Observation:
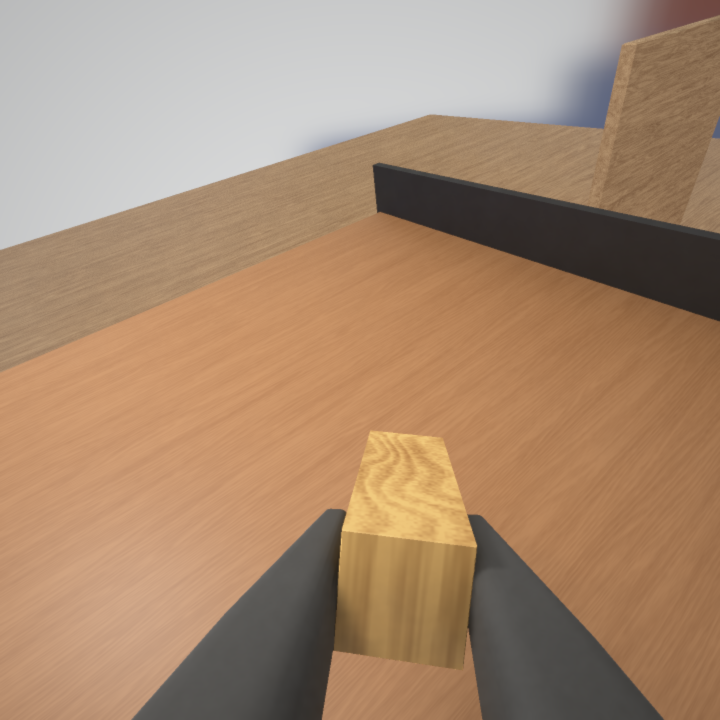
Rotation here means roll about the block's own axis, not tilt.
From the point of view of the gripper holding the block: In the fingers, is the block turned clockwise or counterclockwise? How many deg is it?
clockwise, 4.7°
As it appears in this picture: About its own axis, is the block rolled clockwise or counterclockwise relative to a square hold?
clockwise
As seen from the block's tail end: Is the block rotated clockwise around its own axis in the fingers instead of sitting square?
yes
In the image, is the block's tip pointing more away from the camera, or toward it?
away
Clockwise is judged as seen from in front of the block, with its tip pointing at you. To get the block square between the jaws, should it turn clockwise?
yes
